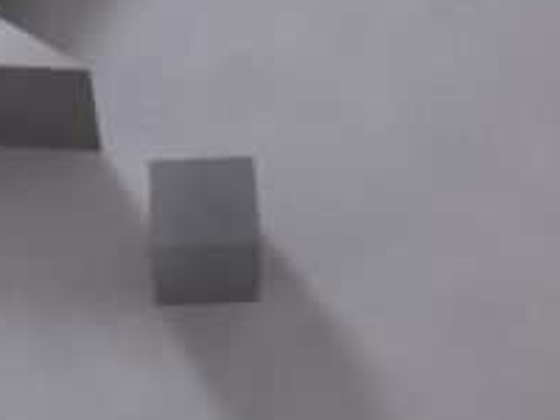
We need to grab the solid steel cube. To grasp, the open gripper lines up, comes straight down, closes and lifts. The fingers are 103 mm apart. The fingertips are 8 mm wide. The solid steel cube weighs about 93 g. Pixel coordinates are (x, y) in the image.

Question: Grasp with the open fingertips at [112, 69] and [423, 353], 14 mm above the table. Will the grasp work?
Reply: No.
